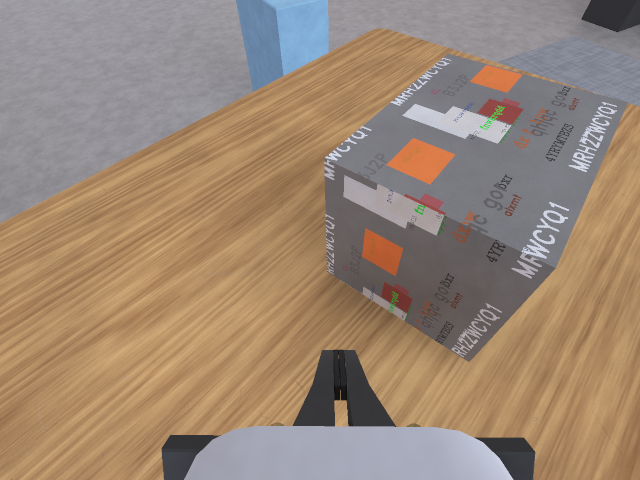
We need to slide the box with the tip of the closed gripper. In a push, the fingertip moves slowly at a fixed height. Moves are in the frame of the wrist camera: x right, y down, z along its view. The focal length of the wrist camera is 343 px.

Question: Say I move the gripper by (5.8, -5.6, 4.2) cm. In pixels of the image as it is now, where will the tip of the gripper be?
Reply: (434, 234)

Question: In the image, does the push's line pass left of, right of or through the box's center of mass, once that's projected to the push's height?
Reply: Through it

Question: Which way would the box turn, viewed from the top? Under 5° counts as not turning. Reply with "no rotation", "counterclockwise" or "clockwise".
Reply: no rotation

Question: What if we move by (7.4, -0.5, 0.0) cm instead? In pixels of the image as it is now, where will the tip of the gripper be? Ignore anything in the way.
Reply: (500, 346)

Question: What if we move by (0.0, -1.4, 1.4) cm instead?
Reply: (338, 318)
